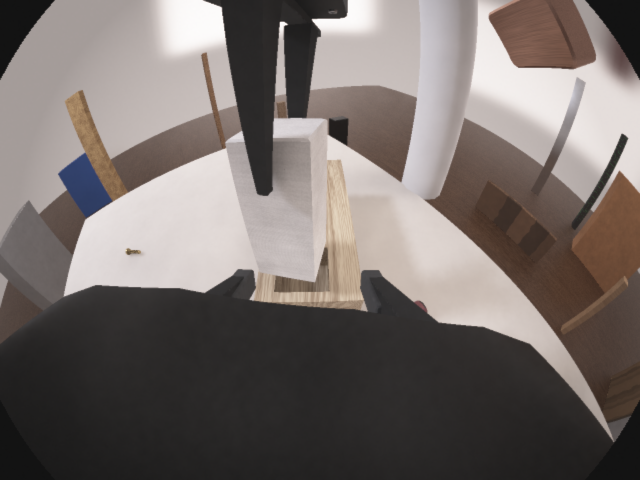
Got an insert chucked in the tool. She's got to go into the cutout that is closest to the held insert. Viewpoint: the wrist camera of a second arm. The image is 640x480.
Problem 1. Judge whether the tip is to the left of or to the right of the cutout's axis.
Left
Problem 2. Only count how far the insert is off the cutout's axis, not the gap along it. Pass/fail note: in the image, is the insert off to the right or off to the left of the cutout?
Off to the left
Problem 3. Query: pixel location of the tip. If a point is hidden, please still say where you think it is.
(294, 257)
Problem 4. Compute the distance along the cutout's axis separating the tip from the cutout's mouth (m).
0.0154
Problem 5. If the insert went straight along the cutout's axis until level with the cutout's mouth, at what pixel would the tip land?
(296, 268)
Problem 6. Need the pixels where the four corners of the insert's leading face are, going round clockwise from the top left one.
(278, 236), (324, 243), (313, 281), (262, 272)
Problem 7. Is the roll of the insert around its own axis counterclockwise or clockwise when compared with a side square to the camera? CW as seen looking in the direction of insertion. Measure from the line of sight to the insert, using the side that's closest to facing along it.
Clockwise
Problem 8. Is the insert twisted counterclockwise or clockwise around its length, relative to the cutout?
Clockwise
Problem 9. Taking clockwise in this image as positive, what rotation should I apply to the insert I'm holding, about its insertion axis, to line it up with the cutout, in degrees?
-12°
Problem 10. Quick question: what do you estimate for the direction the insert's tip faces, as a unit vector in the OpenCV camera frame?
[0.01, 0.72, 0.69]
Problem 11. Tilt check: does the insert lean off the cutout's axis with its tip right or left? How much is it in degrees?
2° left
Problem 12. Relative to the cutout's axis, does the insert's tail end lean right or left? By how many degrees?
2° right
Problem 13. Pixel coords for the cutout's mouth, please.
(302, 268)
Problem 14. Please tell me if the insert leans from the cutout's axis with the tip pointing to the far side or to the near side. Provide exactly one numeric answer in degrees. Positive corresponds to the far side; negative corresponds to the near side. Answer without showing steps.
-5
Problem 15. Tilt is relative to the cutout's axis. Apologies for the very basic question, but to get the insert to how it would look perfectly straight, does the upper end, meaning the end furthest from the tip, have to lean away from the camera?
No
